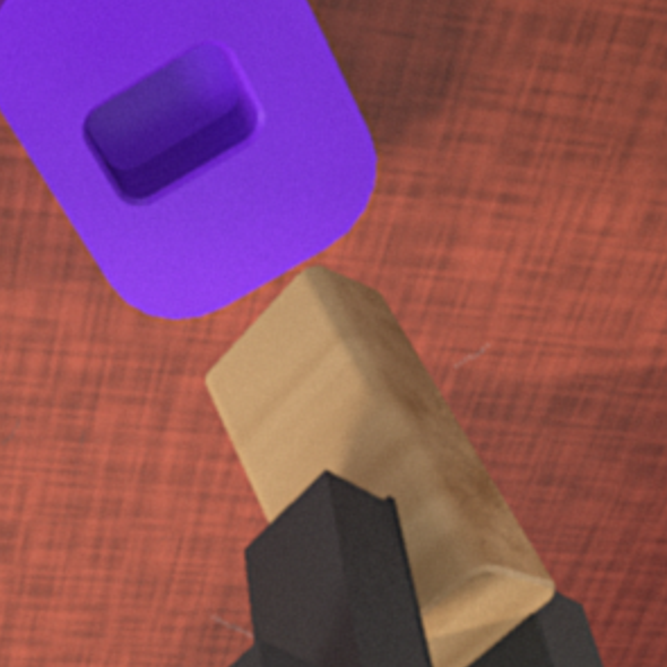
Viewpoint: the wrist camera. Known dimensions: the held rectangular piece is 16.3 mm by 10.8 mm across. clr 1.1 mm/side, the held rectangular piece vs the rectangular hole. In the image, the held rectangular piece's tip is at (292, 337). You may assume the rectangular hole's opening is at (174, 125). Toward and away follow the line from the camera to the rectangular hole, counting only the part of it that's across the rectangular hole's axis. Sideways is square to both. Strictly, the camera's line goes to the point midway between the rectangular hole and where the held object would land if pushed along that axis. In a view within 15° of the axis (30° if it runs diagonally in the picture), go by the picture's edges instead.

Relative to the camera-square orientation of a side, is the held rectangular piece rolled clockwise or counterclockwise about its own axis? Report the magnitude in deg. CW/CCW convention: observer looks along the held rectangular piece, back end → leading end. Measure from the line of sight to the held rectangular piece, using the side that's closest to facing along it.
counterclockwise, 29 degrees
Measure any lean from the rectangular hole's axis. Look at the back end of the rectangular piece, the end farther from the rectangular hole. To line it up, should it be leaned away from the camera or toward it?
Toward it
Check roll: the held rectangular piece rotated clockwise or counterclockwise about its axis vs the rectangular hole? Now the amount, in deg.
counterclockwise, 28 degrees
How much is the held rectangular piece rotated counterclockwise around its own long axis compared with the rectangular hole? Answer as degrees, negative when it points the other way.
28
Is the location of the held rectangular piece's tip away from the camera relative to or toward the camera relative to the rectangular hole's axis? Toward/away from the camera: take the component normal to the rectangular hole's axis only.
away
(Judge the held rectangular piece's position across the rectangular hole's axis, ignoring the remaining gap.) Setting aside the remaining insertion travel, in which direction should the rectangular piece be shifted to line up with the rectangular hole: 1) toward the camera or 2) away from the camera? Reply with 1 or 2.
1
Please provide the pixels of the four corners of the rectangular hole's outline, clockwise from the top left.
(78, 121), (219, 36), (267, 129), (132, 210)
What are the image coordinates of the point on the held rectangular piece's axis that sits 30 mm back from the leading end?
(425, 592)
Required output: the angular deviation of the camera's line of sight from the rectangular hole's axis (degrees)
23 degrees
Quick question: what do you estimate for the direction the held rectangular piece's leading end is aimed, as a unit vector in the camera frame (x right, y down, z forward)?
[-0.26, -0.73, 0.63]
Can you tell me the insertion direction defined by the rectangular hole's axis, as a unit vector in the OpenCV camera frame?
[-0.15, -0.53, 0.84]
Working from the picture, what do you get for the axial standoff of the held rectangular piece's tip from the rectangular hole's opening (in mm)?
44 mm
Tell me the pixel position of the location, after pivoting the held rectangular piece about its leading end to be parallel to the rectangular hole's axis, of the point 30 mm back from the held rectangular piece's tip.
(398, 521)
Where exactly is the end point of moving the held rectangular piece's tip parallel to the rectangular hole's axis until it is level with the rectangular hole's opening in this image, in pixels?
(191, 165)
